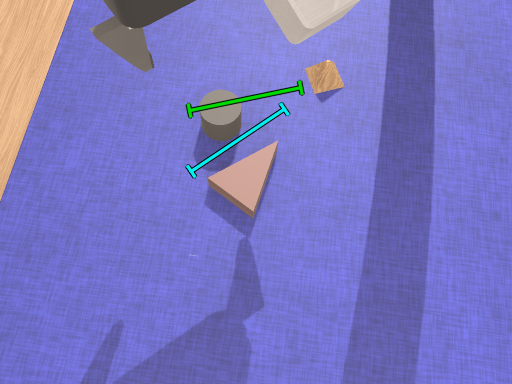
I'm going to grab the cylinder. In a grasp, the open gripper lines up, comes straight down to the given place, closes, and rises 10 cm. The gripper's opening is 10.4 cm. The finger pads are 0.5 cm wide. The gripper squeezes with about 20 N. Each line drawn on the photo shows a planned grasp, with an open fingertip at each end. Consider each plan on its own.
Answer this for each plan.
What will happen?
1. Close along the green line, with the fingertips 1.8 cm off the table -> It slips out as the fingers close.
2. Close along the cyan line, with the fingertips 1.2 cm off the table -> The fingers miss it, and close on air.
